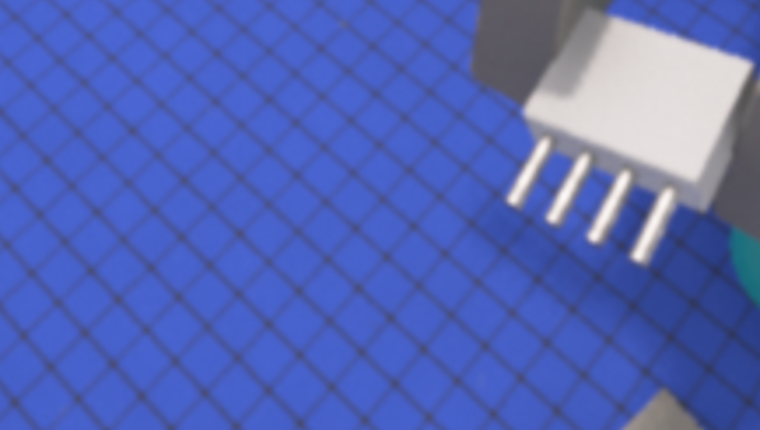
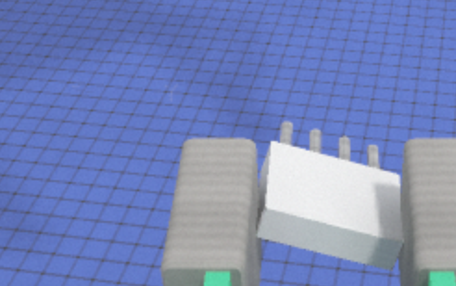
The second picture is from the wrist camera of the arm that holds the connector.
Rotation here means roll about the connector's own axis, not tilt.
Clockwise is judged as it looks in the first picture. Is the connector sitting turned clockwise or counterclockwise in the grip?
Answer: Counterclockwise
